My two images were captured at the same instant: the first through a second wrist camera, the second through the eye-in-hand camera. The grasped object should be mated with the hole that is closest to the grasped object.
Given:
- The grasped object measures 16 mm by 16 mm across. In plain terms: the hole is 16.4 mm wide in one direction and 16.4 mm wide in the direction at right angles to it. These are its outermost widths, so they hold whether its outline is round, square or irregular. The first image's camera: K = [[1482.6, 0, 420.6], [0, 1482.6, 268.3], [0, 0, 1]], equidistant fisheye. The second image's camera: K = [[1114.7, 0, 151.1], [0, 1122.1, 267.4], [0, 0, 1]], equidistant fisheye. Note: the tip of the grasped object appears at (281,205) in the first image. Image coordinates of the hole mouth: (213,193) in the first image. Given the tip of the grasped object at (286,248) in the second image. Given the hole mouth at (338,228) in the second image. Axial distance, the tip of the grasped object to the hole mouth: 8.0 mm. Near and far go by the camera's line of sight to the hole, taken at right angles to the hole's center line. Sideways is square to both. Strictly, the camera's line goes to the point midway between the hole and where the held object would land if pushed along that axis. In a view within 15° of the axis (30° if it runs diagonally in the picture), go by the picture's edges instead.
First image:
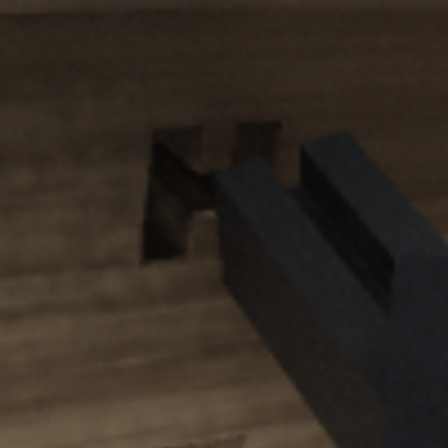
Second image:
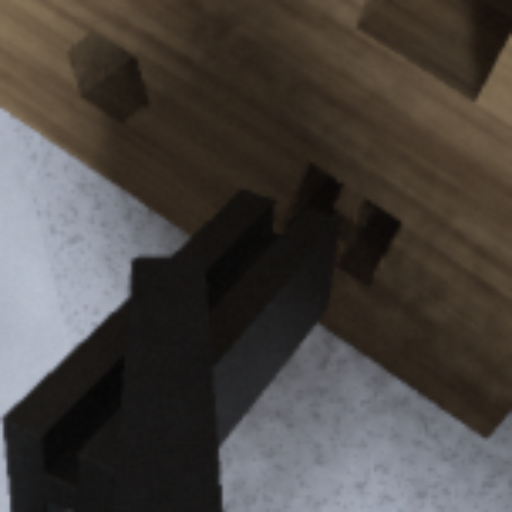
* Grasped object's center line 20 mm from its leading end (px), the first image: (367,315)
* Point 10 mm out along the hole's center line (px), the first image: (255,229)
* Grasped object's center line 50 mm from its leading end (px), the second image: (106,447)
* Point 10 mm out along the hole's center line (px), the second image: (306,266)
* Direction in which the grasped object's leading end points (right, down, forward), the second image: [0.51, -0.48, 0.71]
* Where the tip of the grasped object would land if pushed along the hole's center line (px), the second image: (312,219)
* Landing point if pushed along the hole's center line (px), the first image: (247,177)

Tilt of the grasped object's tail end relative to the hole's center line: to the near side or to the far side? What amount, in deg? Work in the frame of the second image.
Near side, 10 deg

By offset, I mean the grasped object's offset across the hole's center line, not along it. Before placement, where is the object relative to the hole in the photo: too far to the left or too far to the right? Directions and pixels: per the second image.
It's too far to the left.

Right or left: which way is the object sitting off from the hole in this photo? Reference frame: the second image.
left

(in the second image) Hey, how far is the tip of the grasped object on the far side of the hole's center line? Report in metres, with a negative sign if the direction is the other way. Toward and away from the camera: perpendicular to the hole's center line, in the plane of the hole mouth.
0.0024

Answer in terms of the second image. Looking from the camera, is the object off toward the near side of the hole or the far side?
Far side

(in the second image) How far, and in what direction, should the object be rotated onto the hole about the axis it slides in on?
17 degrees clockwise

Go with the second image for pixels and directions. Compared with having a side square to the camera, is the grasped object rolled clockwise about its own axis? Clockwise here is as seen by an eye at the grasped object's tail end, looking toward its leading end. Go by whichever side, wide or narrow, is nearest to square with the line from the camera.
No

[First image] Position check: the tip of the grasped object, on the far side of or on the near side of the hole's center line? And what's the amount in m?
Far side, 0.0024 m
